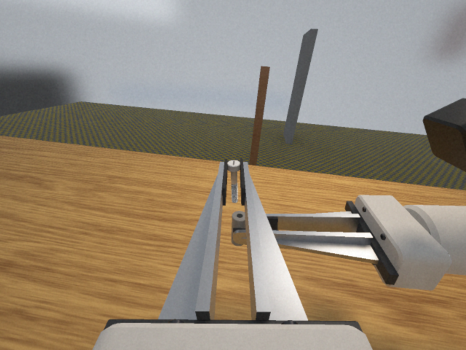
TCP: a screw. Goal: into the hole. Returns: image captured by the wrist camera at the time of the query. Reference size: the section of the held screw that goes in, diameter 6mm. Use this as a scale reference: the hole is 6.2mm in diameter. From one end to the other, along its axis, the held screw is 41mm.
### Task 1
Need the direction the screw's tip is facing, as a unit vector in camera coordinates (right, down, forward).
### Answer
[0.03, 0.85, 0.52]
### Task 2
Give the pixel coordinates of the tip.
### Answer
(234, 201)
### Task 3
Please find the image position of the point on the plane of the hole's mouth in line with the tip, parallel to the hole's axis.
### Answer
(234, 212)
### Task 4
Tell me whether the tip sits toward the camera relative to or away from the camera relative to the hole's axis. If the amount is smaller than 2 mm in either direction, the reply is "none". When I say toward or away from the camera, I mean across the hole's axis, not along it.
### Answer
away
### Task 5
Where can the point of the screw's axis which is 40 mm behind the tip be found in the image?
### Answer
(233, 164)
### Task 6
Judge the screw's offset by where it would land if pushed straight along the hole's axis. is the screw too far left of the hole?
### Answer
yes
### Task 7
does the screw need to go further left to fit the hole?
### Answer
no
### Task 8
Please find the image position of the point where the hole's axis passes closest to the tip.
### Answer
(240, 203)
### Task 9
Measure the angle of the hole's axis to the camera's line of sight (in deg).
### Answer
49 deg
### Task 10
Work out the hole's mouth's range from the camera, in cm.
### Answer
19.1 cm
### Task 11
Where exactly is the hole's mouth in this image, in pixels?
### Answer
(239, 215)
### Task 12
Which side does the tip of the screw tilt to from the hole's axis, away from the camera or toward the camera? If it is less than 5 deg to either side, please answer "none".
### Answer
none
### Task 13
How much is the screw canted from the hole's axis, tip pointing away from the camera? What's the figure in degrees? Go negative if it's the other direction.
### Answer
+2
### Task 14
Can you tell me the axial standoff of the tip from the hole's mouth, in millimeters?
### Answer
14 mm
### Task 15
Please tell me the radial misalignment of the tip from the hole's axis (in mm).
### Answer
7 mm
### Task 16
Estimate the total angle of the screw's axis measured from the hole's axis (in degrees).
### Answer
4 deg
